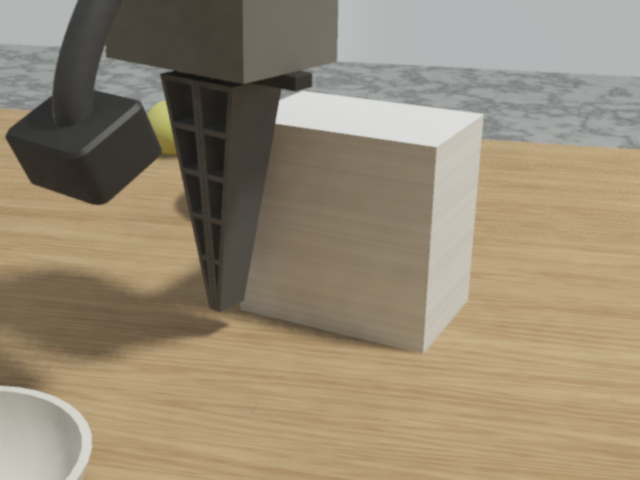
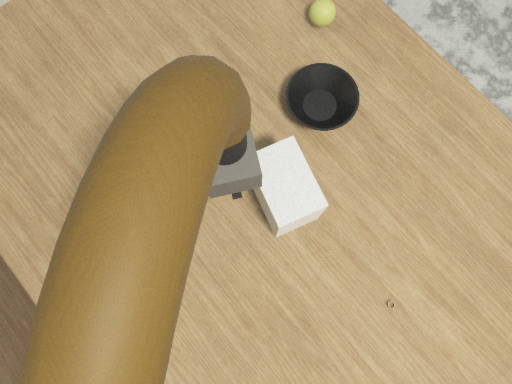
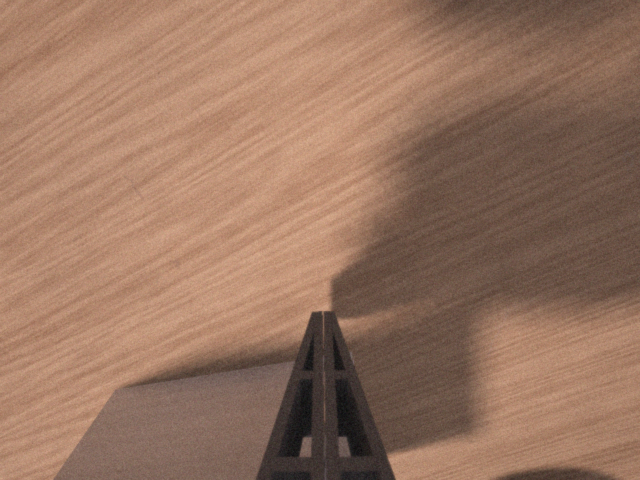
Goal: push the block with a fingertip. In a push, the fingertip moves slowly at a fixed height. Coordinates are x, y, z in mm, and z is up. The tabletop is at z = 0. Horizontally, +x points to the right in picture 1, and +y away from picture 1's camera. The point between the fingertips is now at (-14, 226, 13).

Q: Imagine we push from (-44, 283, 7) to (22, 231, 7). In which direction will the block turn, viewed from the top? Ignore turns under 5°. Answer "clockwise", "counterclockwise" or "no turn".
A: counterclockwise
